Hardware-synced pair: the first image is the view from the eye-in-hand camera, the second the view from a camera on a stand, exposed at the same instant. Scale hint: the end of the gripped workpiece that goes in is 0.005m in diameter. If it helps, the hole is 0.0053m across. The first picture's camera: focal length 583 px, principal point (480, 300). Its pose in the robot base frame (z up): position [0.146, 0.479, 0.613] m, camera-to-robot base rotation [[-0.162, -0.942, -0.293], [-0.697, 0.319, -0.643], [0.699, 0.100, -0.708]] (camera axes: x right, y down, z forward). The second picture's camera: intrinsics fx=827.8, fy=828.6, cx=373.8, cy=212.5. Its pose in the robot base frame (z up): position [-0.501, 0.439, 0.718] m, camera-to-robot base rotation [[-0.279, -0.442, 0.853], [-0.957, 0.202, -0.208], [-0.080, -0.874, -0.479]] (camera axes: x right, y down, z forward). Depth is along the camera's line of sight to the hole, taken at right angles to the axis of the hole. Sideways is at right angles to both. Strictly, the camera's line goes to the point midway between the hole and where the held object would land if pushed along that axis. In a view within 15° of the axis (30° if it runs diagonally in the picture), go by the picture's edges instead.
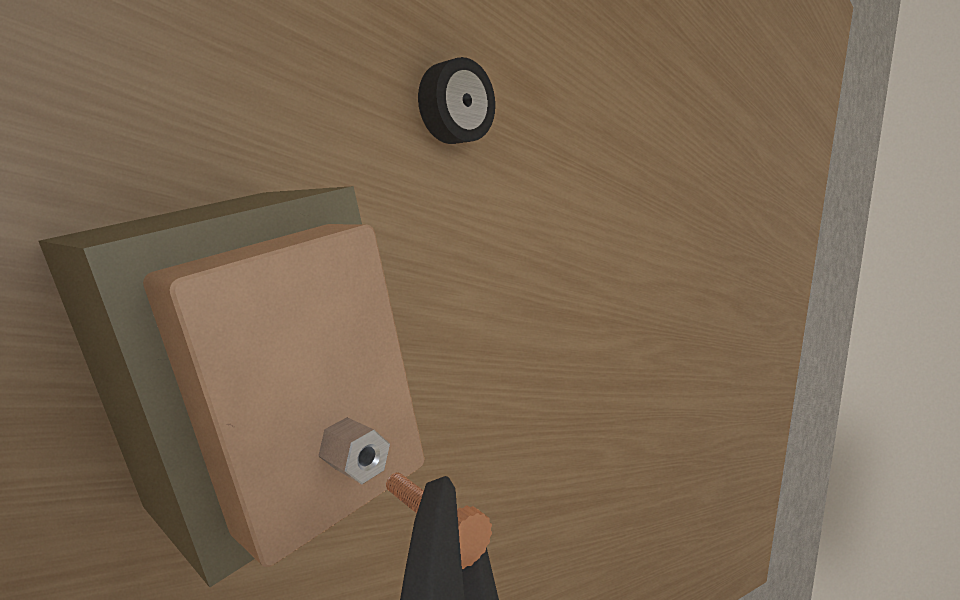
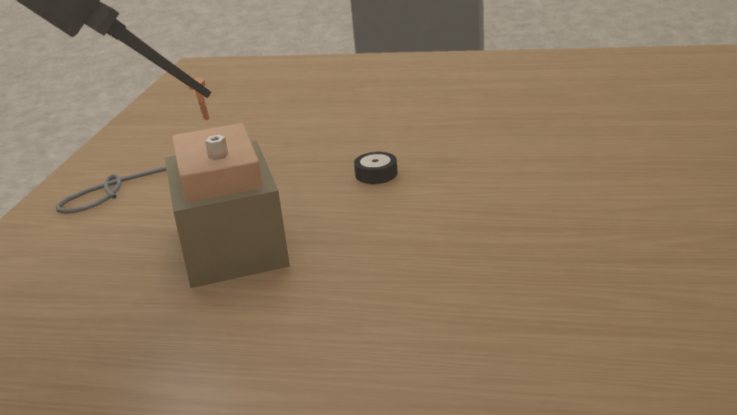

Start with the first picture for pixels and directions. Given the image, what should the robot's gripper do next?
Swing the gripped workpiece's rear end 6 degrees toward the top of the picture, pivoting on its tip. Shift the gripped workpiece 2.3 mm toward the top of the picture and 2.3 mm to the far side. Then slide it straight in.
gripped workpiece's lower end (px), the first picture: (394, 481)
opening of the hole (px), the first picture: (368, 457)
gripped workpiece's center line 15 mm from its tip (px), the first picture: (430, 509)
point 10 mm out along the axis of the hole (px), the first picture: (391, 468)
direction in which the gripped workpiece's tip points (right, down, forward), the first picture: [-0.64, -0.19, 0.74]
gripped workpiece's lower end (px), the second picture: (206, 118)
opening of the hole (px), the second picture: (215, 138)
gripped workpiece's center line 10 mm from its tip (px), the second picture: (203, 106)
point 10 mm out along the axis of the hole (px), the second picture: (212, 125)
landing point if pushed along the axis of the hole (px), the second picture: (210, 139)
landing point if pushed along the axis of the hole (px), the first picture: (358, 462)
